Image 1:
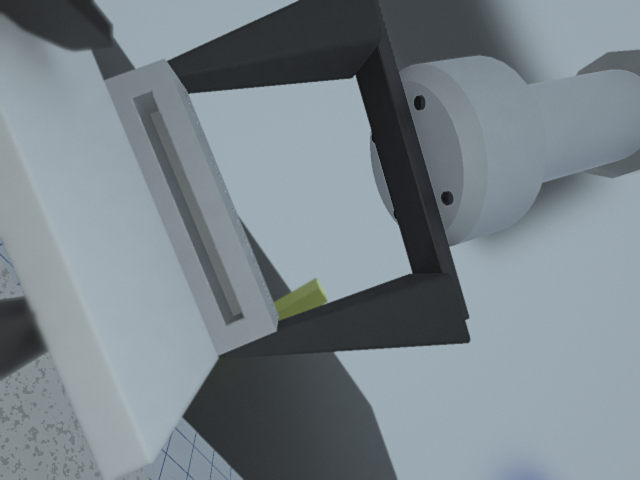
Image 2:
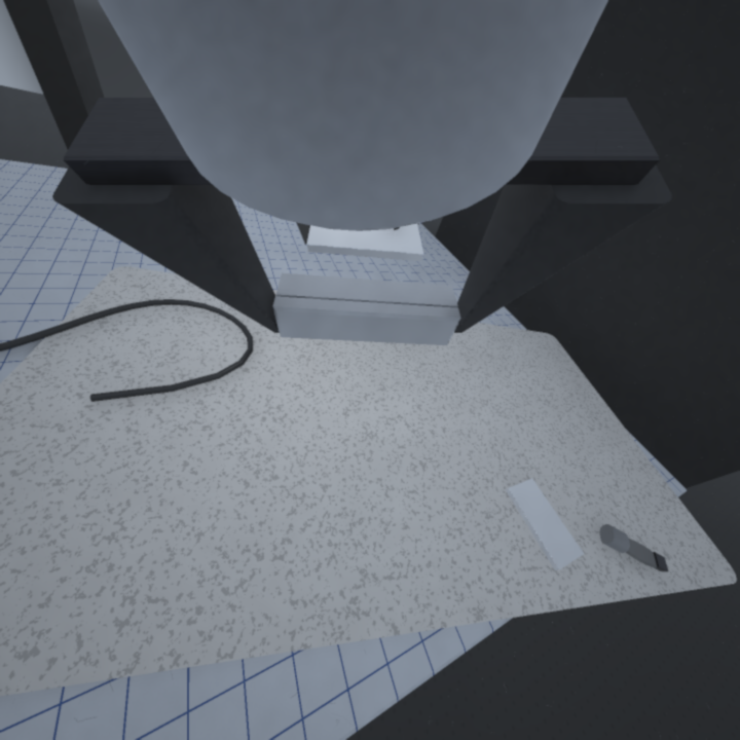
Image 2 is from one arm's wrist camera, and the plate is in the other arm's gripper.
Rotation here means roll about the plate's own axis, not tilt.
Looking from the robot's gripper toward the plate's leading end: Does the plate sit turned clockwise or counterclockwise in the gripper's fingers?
Counterclockwise

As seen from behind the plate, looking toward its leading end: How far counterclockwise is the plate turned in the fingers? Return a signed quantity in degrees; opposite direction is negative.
22

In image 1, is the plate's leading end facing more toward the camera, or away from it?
Away

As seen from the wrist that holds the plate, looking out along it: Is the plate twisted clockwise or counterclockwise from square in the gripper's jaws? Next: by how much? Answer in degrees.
Counterclockwise, 22°

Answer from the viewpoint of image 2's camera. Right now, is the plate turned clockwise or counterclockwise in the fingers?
Clockwise
